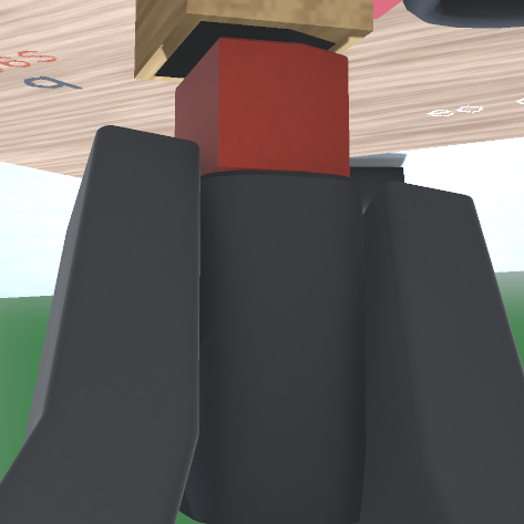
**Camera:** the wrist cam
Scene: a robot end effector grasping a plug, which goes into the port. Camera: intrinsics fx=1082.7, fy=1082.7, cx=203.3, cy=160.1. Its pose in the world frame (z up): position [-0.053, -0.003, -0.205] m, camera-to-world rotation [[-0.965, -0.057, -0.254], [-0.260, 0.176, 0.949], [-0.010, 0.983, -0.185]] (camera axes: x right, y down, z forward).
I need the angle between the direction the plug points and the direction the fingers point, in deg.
32.2

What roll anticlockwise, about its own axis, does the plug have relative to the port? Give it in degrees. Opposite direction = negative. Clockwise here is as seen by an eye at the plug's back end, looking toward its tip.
1.6

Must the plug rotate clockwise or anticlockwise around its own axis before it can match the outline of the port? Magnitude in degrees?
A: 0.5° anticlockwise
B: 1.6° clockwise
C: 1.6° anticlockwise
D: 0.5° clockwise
B

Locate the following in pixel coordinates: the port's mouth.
[244, 56]

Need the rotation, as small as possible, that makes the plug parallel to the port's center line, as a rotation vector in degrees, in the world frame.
[0, 0, 0]

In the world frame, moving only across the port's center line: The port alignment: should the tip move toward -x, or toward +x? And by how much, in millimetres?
2 mm +x

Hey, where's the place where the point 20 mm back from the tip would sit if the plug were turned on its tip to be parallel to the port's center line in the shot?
[260, 266]

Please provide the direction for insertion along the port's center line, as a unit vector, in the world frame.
[0.00, 0.00, -1.00]

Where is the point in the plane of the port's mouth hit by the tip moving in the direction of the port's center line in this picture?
[260, 58]

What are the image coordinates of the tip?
[260, 68]

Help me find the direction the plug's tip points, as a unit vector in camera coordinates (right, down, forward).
[0.01, -0.98, 0.19]

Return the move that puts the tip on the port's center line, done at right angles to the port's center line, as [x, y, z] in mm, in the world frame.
[1.8, -0.1, 0.0]
